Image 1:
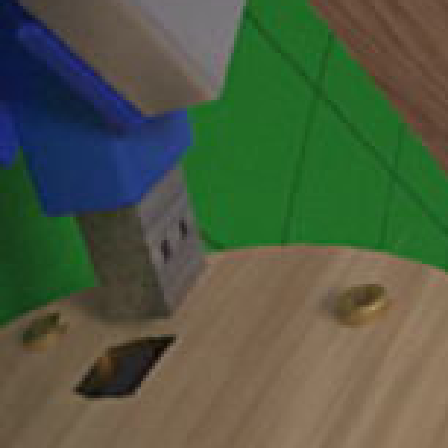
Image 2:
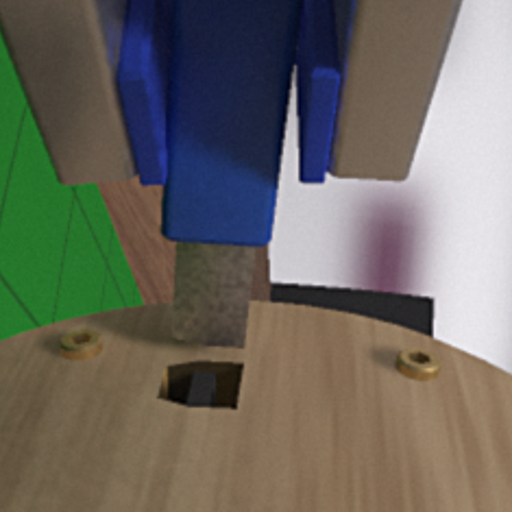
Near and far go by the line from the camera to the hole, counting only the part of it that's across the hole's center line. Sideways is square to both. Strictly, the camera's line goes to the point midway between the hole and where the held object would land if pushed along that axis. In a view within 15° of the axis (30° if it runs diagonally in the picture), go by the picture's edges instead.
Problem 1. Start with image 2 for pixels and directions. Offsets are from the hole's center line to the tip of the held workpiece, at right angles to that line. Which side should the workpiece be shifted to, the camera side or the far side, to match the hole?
The camera side, 7.8 mm.
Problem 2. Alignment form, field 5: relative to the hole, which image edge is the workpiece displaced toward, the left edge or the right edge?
Right edge
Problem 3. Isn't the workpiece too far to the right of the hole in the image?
Yes
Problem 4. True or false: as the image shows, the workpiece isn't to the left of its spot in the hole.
True
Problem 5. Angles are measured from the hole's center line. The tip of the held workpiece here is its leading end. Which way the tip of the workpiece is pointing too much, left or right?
It points too much to the left.
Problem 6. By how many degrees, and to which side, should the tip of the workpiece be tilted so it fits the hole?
4° to the right
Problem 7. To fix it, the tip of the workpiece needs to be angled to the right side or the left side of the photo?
It needs to be angled to the right side.
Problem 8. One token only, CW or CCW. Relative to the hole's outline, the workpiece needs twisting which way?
CW
